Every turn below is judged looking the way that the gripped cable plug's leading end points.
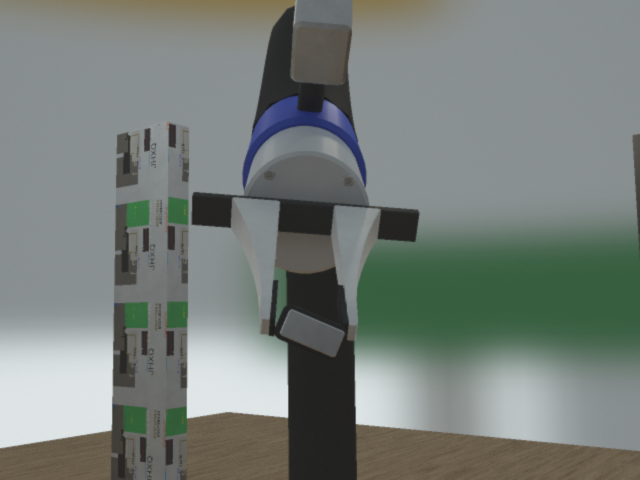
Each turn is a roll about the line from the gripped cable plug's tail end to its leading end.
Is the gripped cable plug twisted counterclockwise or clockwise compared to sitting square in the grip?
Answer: Counterclockwise
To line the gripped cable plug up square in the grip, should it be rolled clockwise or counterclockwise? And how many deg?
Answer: Clockwise, 19°
